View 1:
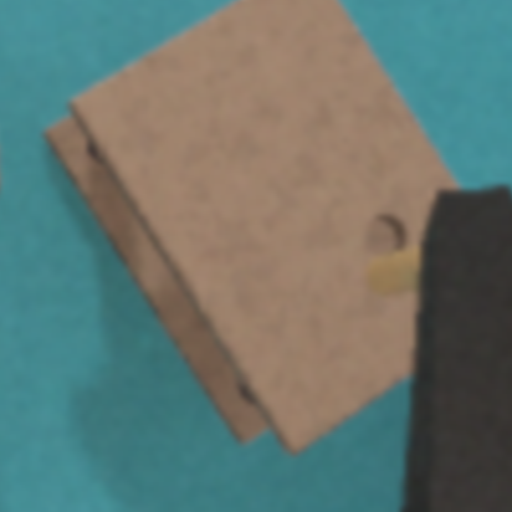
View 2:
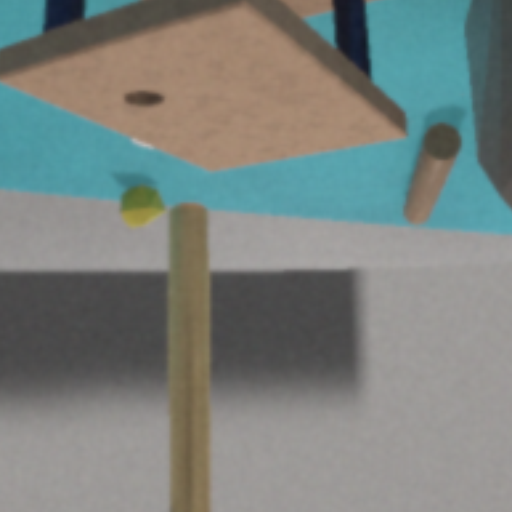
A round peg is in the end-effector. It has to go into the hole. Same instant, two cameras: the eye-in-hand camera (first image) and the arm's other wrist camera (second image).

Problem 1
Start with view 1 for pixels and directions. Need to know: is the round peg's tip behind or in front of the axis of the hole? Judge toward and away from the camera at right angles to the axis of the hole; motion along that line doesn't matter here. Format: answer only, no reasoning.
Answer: In front

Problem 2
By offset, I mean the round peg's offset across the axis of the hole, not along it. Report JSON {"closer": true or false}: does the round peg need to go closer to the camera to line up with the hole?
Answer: {"closer": false}
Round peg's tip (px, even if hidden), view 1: x=383, y=275
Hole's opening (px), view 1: x=387, y=237
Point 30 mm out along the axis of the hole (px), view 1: x=492, y=211
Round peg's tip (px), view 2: x=188, y=206
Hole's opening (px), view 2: x=143, y=99
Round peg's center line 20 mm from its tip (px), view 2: x=189, y=392
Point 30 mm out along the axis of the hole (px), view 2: x=139, y=353
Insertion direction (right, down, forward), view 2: [-0.01, -0.96, 0.28]
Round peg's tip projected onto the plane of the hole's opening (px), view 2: x=189, y=83
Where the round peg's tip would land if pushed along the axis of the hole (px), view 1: x=341, y=282
